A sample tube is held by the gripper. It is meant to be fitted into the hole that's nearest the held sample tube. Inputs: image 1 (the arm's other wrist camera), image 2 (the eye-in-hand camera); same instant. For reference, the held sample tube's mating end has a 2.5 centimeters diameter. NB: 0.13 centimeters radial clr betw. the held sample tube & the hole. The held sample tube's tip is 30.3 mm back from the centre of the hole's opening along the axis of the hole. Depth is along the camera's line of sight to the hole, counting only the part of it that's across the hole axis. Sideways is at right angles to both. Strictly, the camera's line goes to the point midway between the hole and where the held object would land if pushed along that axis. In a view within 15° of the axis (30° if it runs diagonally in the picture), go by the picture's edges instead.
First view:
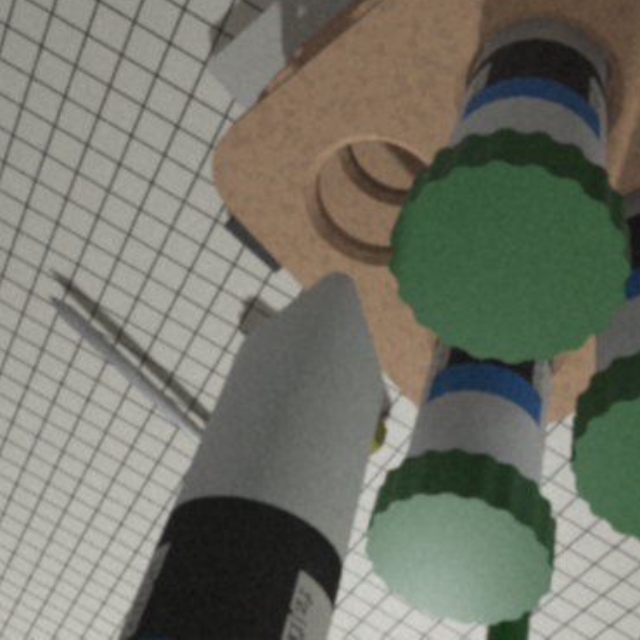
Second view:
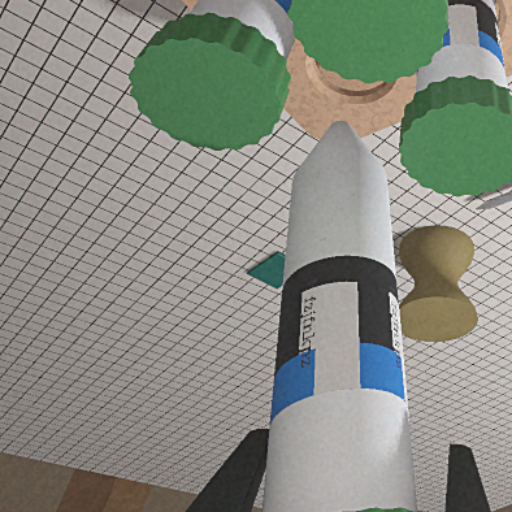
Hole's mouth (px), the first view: (375,203)
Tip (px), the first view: (339,284)
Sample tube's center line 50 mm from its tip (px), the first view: (262,522)
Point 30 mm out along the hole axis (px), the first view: (339,281)
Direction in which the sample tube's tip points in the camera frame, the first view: [0.21, -0.62, 0.76]
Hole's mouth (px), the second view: (352,69)
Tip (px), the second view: (340,128)
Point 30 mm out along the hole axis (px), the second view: (339,127)
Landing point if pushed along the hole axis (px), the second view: (353,69)
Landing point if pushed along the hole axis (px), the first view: (375,205)
